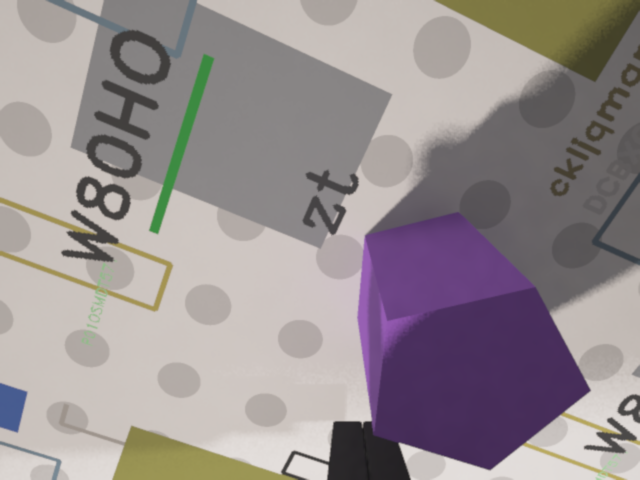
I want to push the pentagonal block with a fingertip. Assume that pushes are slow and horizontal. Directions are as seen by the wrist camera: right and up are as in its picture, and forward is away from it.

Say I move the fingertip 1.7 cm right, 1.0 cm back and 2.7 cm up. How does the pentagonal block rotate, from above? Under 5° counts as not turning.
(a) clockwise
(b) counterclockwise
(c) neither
b

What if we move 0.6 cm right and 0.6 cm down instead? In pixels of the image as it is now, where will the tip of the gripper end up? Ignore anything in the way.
(383, 461)
